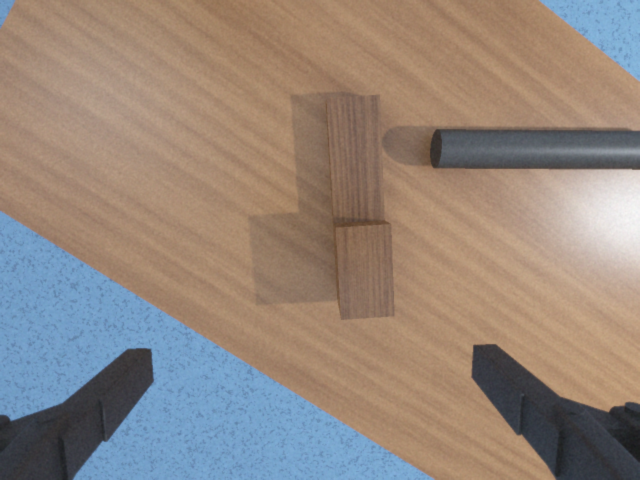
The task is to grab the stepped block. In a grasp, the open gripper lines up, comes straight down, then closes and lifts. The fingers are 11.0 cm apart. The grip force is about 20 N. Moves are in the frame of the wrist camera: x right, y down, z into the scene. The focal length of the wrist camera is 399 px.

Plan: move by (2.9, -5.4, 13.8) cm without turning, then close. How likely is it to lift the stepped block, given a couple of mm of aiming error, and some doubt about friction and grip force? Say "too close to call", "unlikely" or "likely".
likely
